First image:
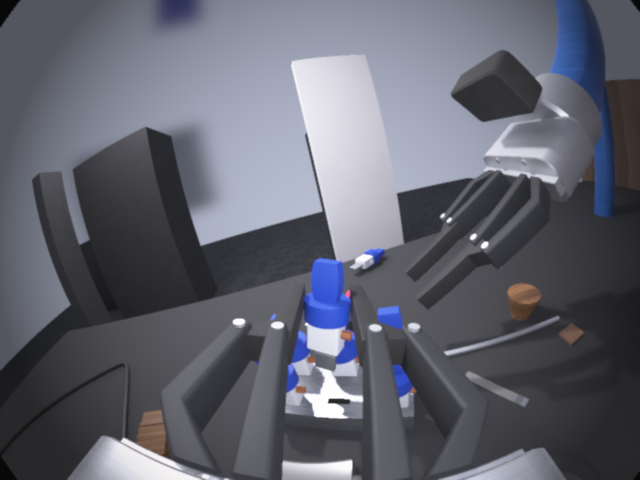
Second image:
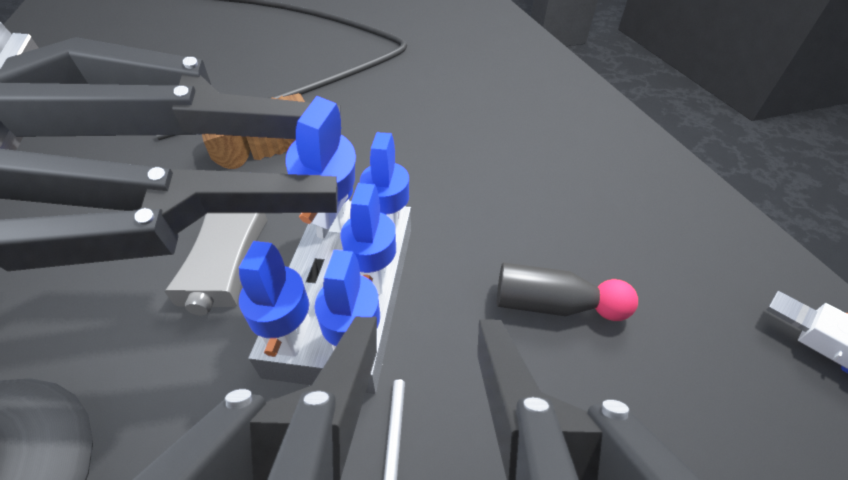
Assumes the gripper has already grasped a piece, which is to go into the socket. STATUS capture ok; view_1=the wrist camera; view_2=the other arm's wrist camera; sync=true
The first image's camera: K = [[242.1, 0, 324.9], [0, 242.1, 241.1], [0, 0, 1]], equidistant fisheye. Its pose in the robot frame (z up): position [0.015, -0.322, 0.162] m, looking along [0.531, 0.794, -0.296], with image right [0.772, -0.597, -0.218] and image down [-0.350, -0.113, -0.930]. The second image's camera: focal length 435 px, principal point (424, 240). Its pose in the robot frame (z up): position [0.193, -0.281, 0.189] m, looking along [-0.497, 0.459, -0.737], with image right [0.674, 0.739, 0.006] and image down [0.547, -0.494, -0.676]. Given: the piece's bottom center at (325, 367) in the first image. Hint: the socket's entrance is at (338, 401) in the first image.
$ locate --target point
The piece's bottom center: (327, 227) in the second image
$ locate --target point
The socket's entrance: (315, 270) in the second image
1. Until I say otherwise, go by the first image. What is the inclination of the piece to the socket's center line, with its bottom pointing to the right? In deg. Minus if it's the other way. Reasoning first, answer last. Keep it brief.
Bottom at (325, 367)
50 mm back along its center line: (327, 298)
If it were straight, that would be at (304, 305)
The difference has a component of 23.8 px to the right
At about 1.84 px/mm, that's 23.8 / 1.84 = 12.9 mm
Its upper end leans asin(12.9 / 50) = 15° that way, so its bottom points to the left
So: -15

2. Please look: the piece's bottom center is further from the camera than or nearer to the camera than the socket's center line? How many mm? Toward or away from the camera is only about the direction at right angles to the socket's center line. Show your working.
The first image: bottom at (325, 367), socket at (338, 401)
The second image: bottom at (327, 227), socket at (315, 270)
Let g be the gap along the axis, d the offset away from the first image's camera, and s the offset to the right in the first image
s ≈ -1.1 mm
In the first image it looks 23.7 mm out along the axis: 0.58 g + 0.81 d = 23.7
In the second image it looks 10.3 mm across the axis (right is positive): 1.0 d - 0.06 s = 10.3
Solving: g = 26.6 mm, d = 10.2 mm
So: further, 10.2 mm

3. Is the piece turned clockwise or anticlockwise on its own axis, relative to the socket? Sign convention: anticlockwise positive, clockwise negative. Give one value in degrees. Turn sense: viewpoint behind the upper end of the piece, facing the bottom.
-12

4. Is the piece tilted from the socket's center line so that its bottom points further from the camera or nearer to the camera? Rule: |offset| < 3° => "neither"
nearer

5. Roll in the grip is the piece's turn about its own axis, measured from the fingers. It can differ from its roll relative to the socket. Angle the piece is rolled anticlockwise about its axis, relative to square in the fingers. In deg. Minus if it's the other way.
-24
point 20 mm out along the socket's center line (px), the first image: (332, 384)
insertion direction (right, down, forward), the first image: [0.22, 0.93, 0.30]
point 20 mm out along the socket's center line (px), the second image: (307, 243)
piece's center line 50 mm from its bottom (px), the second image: (321, 156)
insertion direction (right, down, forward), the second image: [-0.01, 0.68, 0.74]
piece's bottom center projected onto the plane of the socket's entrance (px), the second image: (335, 264)
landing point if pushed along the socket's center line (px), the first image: (333, 391)
